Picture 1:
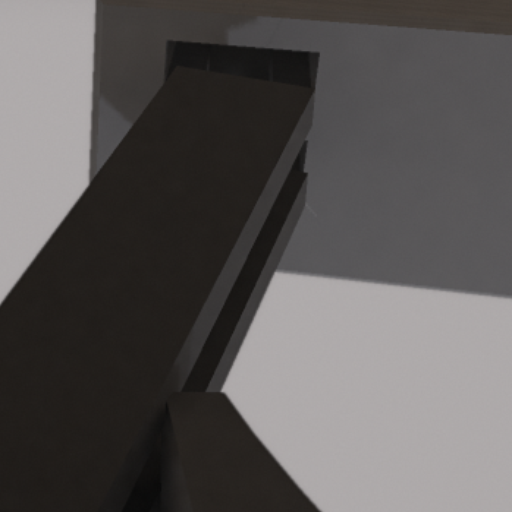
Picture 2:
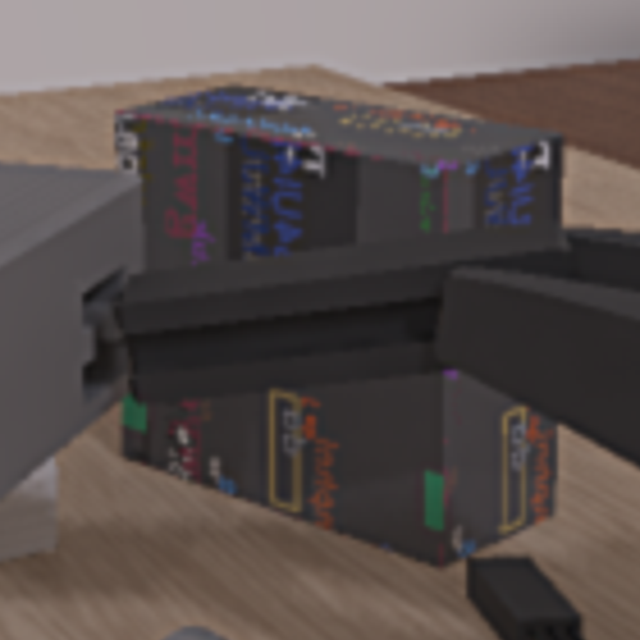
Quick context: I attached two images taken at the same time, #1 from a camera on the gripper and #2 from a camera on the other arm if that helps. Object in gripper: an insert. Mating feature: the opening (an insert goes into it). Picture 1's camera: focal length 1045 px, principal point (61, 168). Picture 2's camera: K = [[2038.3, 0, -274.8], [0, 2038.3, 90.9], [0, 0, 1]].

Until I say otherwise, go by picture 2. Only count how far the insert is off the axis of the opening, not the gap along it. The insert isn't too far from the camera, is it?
No, it isn't.
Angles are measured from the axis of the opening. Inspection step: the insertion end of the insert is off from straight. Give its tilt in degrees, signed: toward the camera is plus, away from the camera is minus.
10.7°
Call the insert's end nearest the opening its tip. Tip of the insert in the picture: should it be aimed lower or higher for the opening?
higher
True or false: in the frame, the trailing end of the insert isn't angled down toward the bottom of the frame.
True
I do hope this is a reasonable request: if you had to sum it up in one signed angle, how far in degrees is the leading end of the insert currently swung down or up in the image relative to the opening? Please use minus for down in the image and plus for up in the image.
-14.1°
